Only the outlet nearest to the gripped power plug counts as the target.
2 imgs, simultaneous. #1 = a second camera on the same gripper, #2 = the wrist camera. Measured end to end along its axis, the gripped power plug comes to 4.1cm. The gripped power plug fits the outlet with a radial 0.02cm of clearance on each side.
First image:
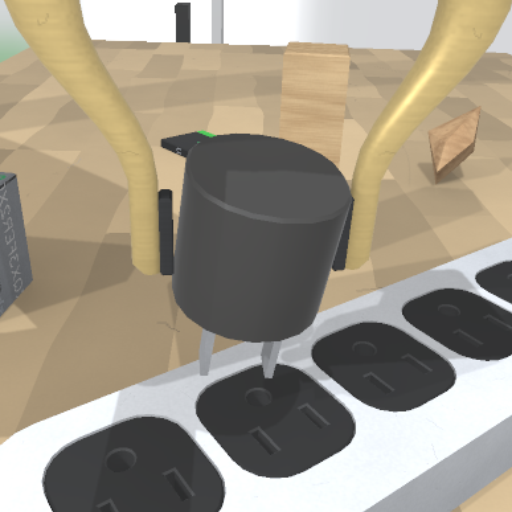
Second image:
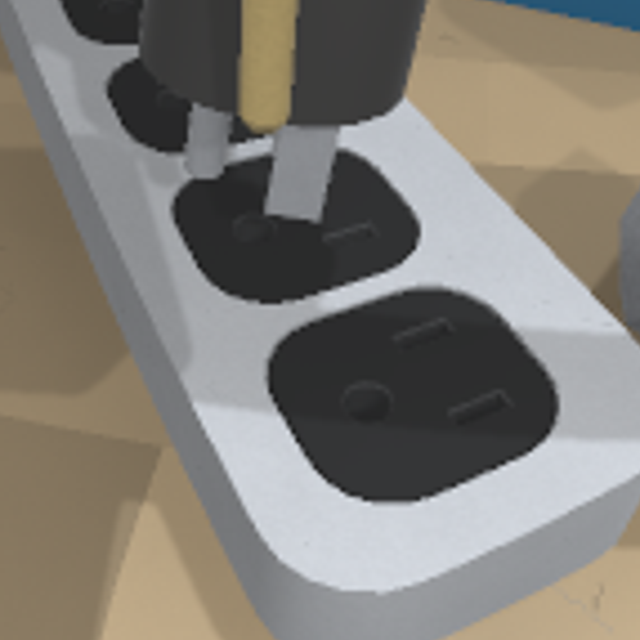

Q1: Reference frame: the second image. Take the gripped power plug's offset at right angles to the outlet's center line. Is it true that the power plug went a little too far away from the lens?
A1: No

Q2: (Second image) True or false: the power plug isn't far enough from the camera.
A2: True

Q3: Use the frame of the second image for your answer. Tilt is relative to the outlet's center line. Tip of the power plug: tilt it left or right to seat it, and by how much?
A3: Right by 8°

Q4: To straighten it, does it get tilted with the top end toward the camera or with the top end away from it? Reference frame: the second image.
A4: Top toward

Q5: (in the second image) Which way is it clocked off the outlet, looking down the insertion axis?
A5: Clockwise

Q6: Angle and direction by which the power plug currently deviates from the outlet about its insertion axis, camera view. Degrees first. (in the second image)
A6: 28° clockwise

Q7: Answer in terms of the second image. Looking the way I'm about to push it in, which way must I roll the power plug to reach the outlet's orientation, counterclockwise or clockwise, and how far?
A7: Counterclockwise, 28°.

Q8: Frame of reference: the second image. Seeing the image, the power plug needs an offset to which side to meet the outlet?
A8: The right
